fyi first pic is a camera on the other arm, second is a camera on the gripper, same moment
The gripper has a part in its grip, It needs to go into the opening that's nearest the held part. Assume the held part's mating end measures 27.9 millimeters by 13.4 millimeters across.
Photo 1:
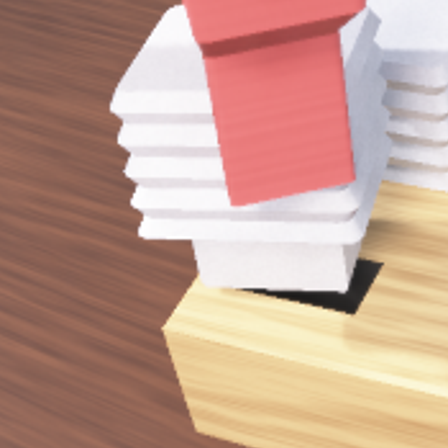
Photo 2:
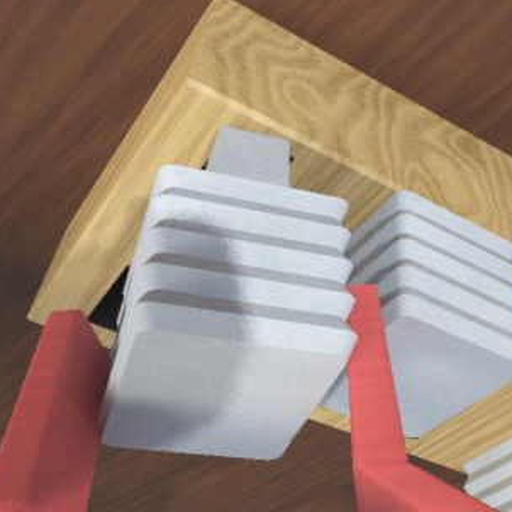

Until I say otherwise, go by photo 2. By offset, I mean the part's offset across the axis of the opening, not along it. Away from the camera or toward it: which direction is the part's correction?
Away from the camera.
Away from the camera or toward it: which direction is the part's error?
Toward the camera.
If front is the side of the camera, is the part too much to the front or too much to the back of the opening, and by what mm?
Too much to the front, 3.1 mm.
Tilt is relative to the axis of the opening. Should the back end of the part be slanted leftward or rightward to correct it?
It should be slanted leftward.
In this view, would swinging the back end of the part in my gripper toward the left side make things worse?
No
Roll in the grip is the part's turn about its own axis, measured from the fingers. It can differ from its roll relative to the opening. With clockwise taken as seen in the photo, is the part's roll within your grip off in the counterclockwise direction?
No
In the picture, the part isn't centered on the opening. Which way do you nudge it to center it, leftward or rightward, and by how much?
Leftward, 0.9 mm
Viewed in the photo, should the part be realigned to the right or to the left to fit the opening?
Left
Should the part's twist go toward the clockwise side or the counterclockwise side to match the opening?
clockwise
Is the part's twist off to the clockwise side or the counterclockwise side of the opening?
counterclockwise
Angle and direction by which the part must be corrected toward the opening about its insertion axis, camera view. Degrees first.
13.0° clockwise
